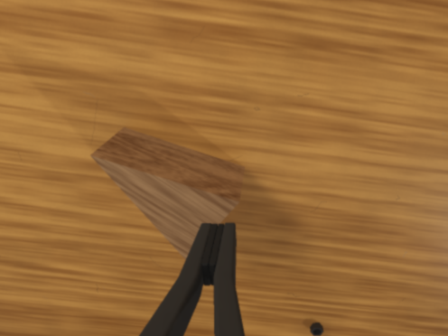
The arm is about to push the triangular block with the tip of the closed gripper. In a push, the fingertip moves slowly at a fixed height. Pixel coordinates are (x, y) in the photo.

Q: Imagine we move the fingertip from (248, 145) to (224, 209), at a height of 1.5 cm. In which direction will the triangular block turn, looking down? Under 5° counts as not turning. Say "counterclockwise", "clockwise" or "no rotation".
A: clockwise
